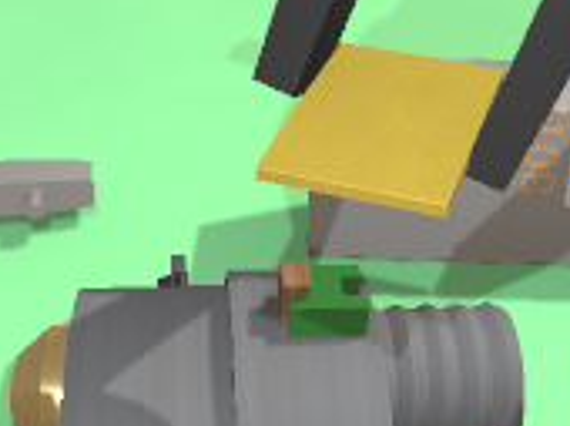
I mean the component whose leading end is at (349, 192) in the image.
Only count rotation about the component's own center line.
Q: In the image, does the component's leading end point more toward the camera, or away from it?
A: toward
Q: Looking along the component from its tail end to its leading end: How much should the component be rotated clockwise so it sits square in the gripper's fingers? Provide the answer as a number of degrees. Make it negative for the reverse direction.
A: -16
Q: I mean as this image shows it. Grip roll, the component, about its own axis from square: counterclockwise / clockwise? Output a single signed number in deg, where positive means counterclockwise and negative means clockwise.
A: 16
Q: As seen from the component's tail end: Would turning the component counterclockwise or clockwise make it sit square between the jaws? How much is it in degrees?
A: counterclockwise, 16°
